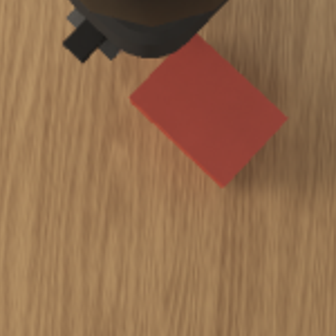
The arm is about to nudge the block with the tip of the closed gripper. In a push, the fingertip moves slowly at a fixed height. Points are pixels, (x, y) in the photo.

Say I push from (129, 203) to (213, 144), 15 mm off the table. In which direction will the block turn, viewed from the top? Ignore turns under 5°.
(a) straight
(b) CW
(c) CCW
c
